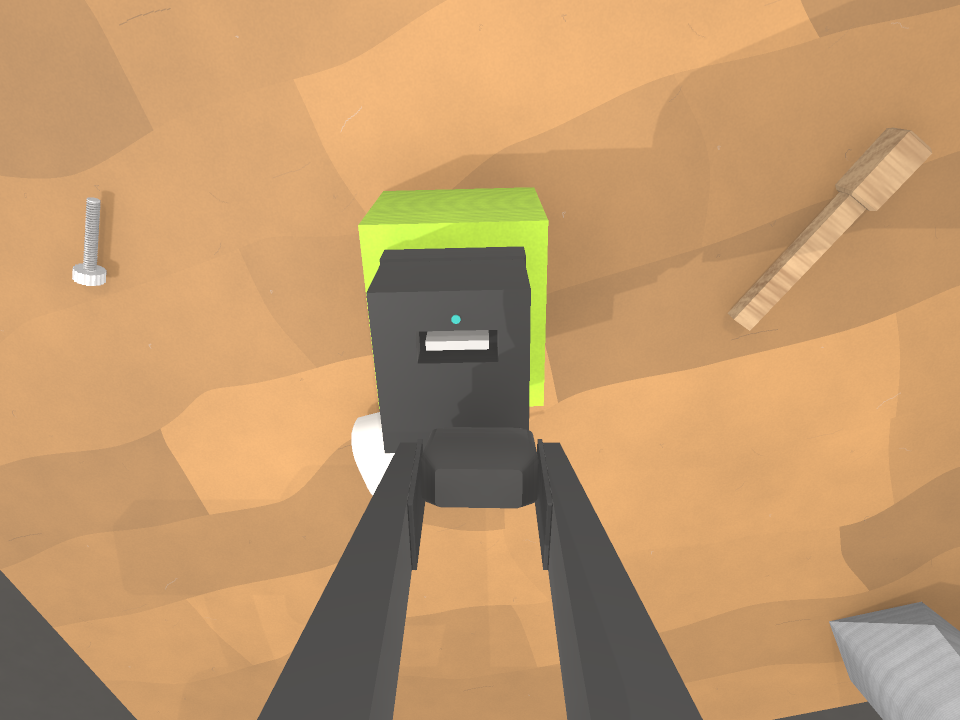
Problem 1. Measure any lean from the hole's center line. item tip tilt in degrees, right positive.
2.2
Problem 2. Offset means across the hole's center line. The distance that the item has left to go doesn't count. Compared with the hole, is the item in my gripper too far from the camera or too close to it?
It's too far from the camera.
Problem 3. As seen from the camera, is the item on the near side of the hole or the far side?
far
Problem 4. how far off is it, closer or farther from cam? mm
farther, 23.0 mm
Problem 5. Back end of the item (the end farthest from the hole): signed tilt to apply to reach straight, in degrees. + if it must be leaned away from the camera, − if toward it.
17.6°
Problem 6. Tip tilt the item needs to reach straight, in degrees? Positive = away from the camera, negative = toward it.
-17.6°
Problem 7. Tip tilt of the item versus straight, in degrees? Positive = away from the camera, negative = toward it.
+17.6°
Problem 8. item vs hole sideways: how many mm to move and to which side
6.4 mm, left
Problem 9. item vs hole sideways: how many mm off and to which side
6.4 mm, right
